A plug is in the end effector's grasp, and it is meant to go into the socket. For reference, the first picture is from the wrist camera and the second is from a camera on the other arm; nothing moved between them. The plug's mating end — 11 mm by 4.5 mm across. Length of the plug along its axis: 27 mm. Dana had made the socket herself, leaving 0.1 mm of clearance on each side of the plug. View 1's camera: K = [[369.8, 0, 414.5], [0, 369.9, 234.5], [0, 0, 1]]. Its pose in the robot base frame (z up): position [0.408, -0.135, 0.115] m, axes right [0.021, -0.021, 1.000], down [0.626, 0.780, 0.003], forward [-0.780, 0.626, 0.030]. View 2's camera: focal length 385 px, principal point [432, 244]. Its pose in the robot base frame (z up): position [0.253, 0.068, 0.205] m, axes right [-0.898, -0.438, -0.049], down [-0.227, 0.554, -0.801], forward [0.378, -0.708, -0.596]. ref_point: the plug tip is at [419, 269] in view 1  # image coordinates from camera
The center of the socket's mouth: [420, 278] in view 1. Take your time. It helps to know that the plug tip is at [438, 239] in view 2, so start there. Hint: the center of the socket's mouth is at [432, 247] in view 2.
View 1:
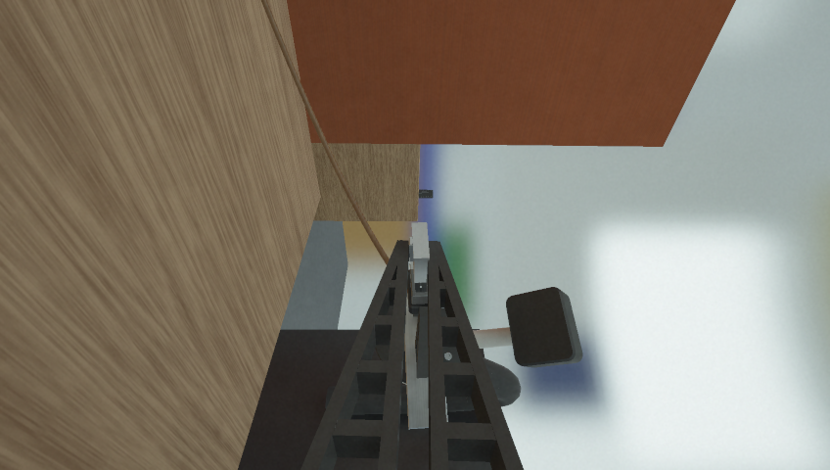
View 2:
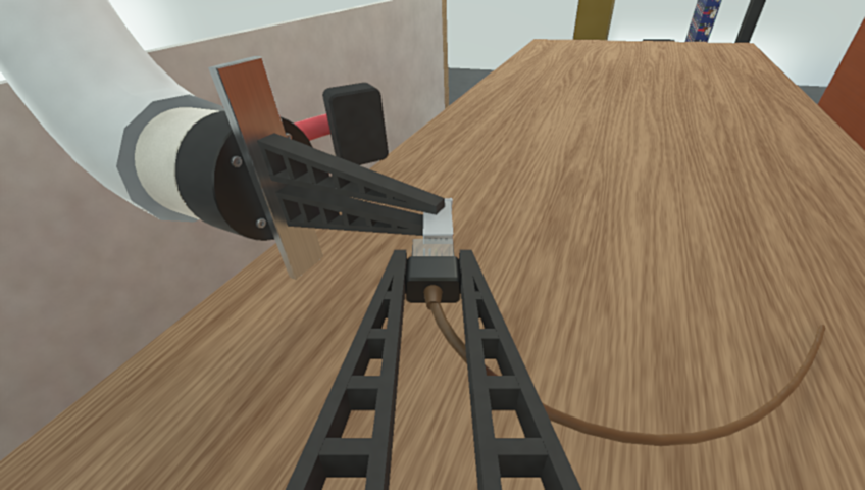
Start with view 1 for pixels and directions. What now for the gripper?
Shift the plug 1 mm to the right and 2 mm nearer to the camera. Then slide it straight in.
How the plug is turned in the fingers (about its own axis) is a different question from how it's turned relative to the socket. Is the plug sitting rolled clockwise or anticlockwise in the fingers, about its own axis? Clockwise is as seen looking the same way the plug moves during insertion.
Anticlockwise
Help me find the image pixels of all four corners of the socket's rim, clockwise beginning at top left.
[413, 265], [425, 264], [427, 291], [415, 292]
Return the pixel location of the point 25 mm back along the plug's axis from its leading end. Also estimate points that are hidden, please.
[420, 242]
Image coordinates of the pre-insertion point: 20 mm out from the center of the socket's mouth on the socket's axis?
[421, 260]
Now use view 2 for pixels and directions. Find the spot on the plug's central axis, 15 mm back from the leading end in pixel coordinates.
[437, 218]
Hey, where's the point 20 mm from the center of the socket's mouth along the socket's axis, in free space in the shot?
[432, 218]
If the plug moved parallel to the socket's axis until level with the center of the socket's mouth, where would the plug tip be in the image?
[438, 247]
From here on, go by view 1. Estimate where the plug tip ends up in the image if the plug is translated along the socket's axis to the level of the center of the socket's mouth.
[419, 273]
